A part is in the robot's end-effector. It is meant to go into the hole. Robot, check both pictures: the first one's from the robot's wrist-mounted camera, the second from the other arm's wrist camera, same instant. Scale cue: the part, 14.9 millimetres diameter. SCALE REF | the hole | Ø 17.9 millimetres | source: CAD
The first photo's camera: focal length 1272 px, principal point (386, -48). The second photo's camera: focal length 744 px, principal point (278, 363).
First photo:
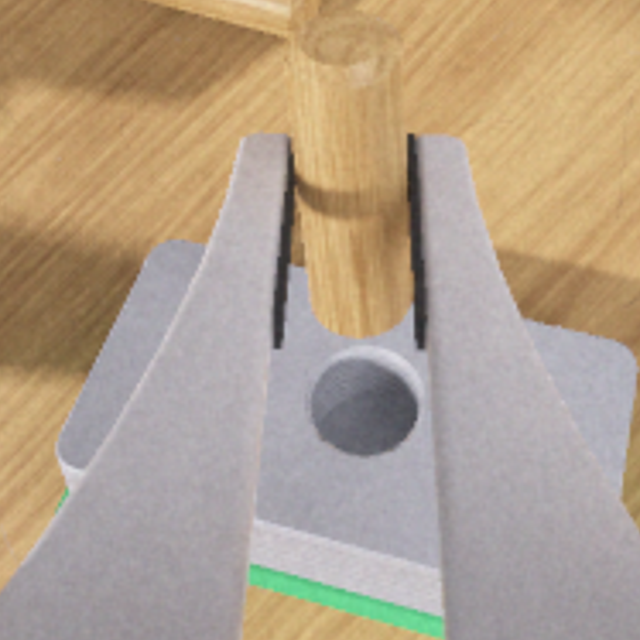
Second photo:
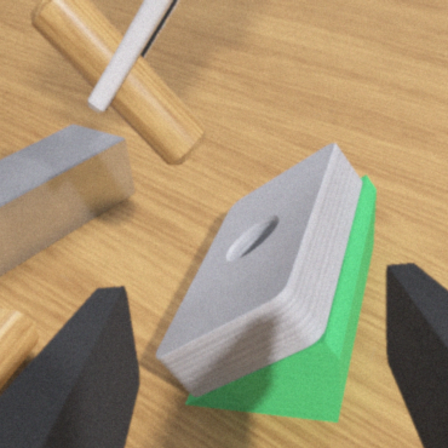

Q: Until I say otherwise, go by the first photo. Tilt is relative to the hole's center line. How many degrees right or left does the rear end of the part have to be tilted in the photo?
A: 2° right.

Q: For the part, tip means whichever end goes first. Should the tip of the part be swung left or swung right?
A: It should be swung left.

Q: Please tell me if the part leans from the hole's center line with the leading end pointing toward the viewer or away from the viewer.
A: toward

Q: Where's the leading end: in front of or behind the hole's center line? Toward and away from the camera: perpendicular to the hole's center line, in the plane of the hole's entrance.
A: in front

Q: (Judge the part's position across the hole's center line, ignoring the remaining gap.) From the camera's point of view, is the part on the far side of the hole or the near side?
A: The near side
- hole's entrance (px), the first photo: (365, 400)
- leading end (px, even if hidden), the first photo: (361, 304)
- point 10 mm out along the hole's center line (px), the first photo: (364, 366)
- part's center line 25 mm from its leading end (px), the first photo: (353, 184)
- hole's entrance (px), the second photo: (252, 238)
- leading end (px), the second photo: (191, 150)
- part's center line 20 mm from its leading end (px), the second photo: (138, 94)
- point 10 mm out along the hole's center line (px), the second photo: (231, 211)
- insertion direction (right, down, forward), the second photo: [0.59, 0.68, 0.43]
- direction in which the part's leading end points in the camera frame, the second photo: [0.65, 0.62, 0.43]
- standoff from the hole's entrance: 30.3 mm
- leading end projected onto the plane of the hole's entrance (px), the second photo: (257, 234)
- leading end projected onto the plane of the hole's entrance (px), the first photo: (364, 411)
